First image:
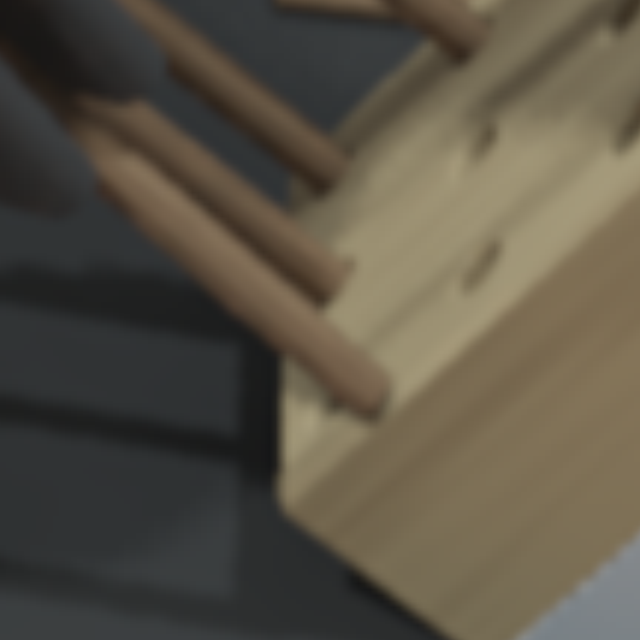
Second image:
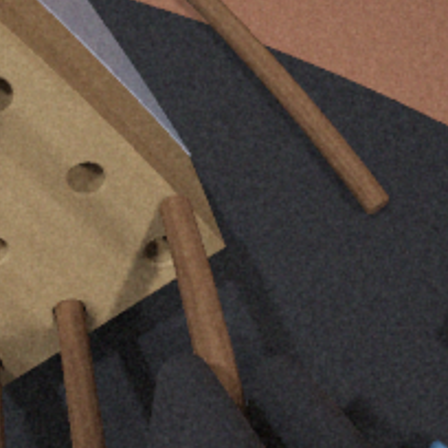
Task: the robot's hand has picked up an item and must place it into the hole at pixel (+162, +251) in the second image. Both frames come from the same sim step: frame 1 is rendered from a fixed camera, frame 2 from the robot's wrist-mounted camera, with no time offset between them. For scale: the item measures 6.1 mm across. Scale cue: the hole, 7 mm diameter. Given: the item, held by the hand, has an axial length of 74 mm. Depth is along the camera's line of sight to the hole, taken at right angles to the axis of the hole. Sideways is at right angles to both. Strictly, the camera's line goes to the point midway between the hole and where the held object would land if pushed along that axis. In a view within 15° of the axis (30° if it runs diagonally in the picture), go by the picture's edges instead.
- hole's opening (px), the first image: [330, 402]
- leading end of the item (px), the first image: [375, 397]
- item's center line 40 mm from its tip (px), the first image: [119, 175]
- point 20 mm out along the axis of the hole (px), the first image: [200, 302]
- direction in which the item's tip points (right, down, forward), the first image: [0.73, 0.53, 0.43]
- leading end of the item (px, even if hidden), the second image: [175, 206]
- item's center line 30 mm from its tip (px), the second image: [206, 321]
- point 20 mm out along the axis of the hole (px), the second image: [183, 325]
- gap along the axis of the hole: 1 mm
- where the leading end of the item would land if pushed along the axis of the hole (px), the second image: [174, 204]
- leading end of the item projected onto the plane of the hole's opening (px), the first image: [379, 400]

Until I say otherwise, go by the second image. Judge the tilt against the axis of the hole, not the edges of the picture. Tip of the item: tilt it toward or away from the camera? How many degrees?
Toward, 1.7°

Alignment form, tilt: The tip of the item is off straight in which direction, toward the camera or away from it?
The tip is off straight by 1.7° away from the camera.

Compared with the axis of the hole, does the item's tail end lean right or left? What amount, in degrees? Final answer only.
left, 2.3 deg

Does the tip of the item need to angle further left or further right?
Further left

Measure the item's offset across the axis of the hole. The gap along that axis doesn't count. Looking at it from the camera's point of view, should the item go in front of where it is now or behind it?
behind

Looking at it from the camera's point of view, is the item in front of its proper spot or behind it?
front

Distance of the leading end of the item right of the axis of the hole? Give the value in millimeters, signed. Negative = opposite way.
5

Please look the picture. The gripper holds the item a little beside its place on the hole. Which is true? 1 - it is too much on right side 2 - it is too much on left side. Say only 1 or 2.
1
